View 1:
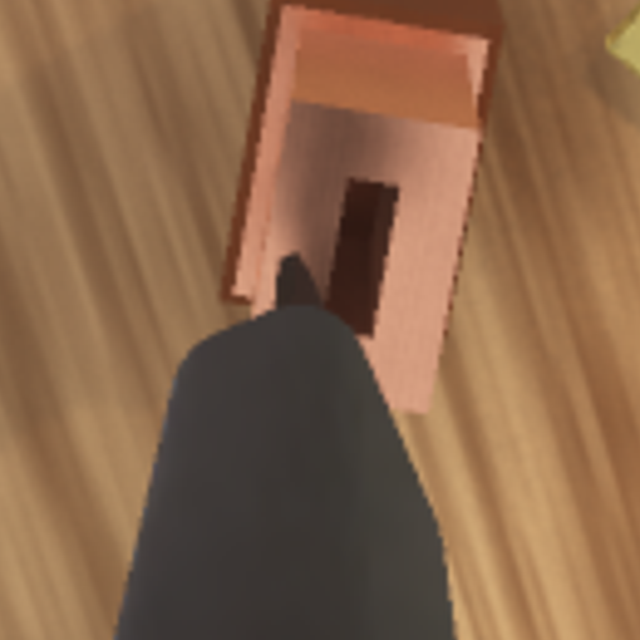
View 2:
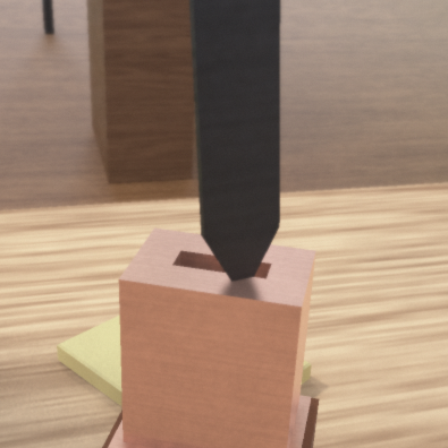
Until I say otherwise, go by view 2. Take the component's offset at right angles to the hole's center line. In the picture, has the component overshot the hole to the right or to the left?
It has overshot to the right.

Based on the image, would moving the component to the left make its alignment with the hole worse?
No

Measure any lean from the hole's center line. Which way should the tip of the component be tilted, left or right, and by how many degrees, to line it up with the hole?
Left, 4 degrees

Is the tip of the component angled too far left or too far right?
Too far right

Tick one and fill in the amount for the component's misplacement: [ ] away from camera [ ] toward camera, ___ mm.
Toward camera, 4.3 mm

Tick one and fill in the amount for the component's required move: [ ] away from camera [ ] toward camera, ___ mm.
Away from camera, 4.3 mm

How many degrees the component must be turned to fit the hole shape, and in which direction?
32° clockwise
